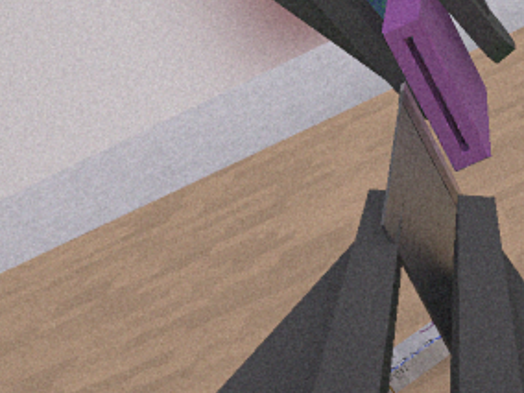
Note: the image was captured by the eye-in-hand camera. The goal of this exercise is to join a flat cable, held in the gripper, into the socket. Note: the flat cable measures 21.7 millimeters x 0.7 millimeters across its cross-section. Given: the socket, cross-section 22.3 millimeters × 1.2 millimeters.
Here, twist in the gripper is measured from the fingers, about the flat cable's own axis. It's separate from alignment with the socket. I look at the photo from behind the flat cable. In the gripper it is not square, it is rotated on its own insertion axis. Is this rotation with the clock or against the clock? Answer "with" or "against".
against
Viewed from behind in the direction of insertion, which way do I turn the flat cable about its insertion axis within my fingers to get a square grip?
Clockwise
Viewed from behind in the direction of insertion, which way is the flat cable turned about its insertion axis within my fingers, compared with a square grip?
Anticlockwise
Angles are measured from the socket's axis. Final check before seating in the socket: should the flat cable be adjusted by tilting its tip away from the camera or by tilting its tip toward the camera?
It should be adjusted by tilting its tip 4° toward the camera.
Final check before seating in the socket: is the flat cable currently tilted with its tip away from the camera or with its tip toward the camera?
It is tilted with its tip 4° away from the camera.
